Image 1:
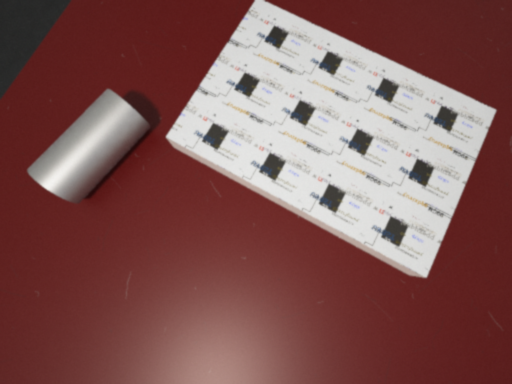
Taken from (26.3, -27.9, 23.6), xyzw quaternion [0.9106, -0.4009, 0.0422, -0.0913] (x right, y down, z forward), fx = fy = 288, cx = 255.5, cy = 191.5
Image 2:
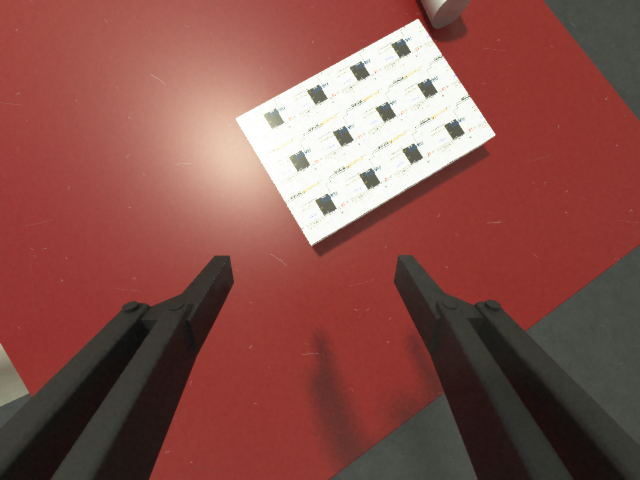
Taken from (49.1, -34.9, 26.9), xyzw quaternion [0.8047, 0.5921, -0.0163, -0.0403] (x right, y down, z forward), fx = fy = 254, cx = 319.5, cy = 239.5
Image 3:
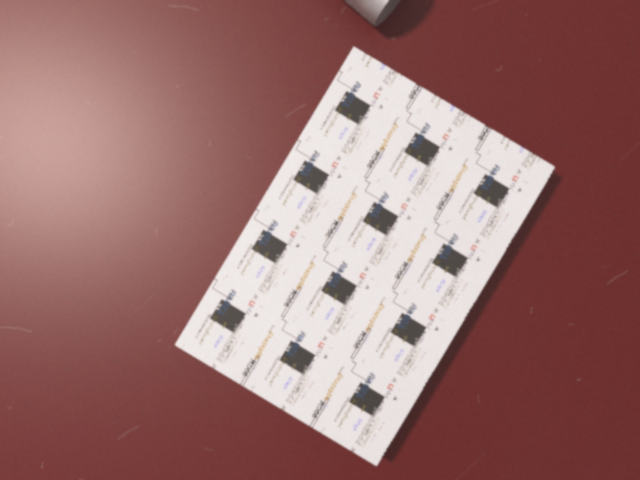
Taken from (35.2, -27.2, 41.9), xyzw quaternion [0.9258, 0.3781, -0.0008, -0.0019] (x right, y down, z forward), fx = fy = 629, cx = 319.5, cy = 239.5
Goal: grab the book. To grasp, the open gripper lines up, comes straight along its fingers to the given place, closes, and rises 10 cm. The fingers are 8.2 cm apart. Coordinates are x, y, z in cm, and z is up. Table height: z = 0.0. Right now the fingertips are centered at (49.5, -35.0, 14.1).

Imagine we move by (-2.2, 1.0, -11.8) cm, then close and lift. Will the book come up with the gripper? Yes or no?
No

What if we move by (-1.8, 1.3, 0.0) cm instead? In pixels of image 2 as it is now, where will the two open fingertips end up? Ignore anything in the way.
(246, 228) and (407, 229)

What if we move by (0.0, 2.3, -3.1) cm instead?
(284, 256) and (415, 256)
